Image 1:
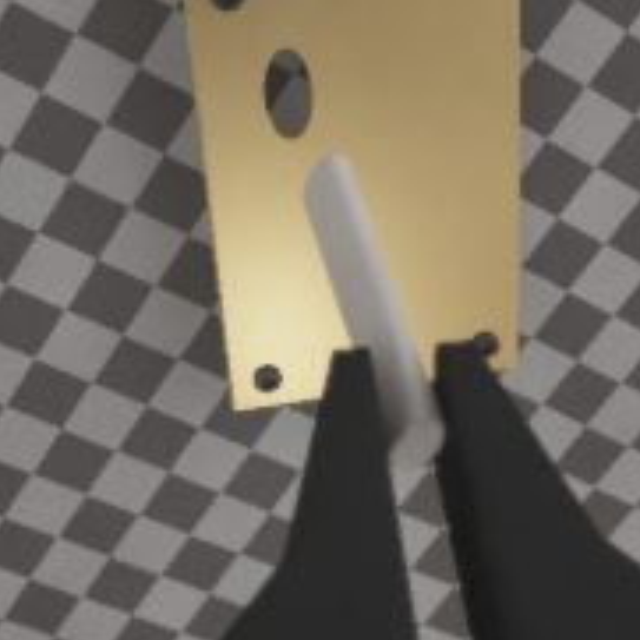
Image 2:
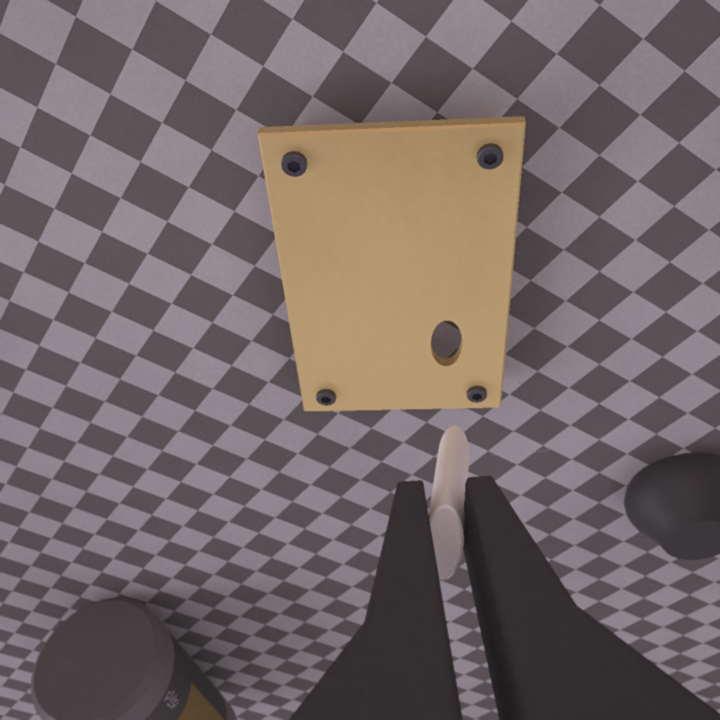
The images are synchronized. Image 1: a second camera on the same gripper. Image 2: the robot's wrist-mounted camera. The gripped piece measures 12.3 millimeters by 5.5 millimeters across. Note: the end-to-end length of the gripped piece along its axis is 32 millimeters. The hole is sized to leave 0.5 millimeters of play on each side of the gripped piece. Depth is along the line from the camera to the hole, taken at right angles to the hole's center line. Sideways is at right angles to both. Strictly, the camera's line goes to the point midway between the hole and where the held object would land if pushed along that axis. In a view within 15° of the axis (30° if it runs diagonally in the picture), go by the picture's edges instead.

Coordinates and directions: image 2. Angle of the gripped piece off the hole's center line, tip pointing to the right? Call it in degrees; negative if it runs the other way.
+4
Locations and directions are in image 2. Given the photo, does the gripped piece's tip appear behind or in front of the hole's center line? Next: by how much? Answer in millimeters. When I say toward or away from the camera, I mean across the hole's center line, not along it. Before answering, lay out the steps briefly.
Image 2: tip at [453, 456], hole at [446, 343]
Image 1: tip at [326, 184], hole at [288, 94]
Let g be the gap along the axis, d the offset away from image 2's camera, and s the offset to the right in image 2
s ≈ 0.0 mm
In image 2 it looks 20.4 mm out along the axis: 0.7 g + 0.71 d = 20.4
In image 1 it looks 10.8 mm out along the axis: 0.41 g - 0.89 d - 0.2 s = 10.8
Solving: g = 28.3 mm, d = 0.9 mm
=> 0.9 mm behind
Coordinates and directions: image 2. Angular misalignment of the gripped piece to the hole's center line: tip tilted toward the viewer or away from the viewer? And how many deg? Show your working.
If it were straight, the gripped piece would be seen about 52° from end-on
It's seen about 23° from end-on
Its rear end leans 52 - 23 = 29° toward the viewer, so its tip points away from the viewer
=> 29° away
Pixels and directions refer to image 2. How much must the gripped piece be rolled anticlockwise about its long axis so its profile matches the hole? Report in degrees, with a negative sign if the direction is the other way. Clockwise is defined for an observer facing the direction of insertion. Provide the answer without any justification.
+2
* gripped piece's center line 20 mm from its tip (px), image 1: [380, 341]
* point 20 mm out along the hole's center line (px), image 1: [314, 159]
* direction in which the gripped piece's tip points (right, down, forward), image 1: [-0.26, -0.79, 0.55]
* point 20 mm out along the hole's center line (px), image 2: [451, 419]
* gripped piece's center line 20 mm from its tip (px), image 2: [448, 506]
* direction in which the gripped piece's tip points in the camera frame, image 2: [0.15, -0.29, 0.95]
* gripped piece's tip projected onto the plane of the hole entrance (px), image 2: [446, 346]
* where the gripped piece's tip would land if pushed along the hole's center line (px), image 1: [287, 89]
